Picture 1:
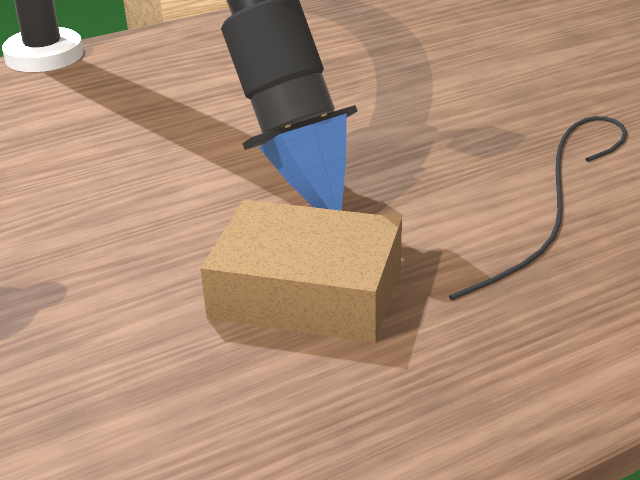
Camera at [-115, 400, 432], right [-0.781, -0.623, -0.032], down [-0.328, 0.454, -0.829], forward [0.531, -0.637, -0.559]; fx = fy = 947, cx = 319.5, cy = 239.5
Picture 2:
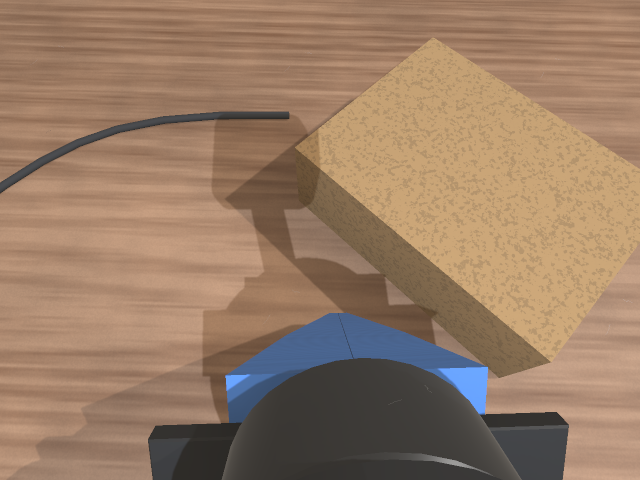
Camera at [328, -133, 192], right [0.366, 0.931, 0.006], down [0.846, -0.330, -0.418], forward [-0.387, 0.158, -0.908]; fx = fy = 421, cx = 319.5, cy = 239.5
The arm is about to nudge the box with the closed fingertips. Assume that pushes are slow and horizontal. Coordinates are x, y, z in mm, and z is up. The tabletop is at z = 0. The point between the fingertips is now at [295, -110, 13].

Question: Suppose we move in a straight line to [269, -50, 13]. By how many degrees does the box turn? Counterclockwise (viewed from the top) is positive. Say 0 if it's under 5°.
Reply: 0

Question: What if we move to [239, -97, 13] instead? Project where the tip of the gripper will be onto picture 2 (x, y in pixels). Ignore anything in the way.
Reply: [319, 214]
